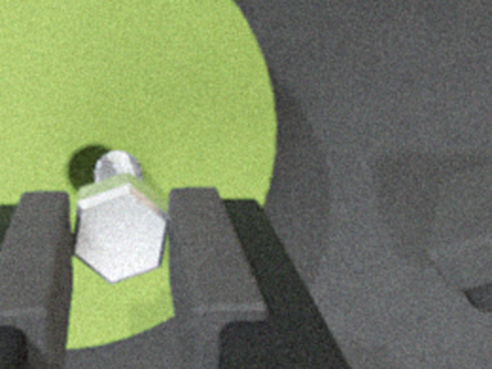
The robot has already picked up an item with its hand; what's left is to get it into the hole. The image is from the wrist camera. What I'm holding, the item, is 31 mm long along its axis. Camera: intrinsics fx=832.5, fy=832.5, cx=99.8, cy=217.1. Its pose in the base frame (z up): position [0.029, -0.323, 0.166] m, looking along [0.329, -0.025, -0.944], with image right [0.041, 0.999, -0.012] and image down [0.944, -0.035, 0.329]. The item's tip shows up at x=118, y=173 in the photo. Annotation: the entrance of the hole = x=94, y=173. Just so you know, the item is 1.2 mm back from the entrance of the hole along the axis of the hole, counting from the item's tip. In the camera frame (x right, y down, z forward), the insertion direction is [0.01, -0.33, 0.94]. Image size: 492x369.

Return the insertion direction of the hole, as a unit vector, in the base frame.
[0.00, 0.00, -1.00]
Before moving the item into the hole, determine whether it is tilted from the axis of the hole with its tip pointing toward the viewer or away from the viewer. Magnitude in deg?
away, 1°
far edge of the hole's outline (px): x=94, y=199
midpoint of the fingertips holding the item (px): x=120, y=239
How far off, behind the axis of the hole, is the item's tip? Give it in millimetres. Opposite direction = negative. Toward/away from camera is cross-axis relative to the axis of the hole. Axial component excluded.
-0.4
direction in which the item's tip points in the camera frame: [0.01, -0.32, 0.95]
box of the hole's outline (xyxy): [67, 146, 122, 199]
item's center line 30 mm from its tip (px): x=120, y=233
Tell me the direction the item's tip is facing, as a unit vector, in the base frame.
[0.01, 0.00, -1.00]
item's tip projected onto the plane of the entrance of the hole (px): x=118, y=171
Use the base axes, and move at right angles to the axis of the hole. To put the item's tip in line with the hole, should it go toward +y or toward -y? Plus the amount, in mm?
-y, 4.0 mm
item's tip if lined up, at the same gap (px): x=94, y=175
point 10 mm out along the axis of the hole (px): x=93, y=191
